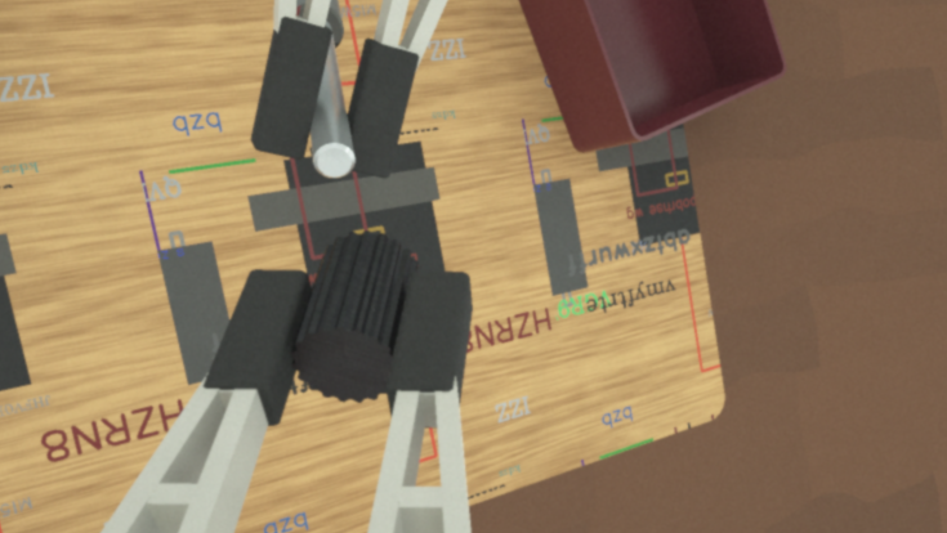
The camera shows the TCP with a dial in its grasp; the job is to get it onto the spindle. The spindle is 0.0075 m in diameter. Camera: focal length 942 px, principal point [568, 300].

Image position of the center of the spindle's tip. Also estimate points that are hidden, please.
[334, 162]
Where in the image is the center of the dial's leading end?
[371, 268]
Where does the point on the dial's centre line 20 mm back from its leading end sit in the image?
[348, 354]
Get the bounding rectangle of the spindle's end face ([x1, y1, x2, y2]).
[317, 148, 351, 176]
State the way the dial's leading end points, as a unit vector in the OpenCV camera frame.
[0.02, -0.67, 0.74]
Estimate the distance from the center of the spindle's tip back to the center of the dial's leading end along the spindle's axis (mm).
26.8 mm
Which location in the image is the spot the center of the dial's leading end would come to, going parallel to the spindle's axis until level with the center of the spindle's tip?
[356, 181]
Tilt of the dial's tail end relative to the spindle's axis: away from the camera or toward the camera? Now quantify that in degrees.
away, 1 deg
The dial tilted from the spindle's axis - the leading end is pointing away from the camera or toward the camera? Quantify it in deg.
toward, 1 deg
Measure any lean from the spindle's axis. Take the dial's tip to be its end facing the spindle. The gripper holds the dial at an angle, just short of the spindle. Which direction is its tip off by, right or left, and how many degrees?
Right, 16 degrees
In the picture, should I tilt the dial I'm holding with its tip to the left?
Yes
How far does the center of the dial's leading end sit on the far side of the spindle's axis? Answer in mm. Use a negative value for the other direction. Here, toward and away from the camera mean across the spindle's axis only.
4.5
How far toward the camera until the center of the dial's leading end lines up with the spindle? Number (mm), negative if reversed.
4.5
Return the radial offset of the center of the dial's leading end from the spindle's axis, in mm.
5.6 mm
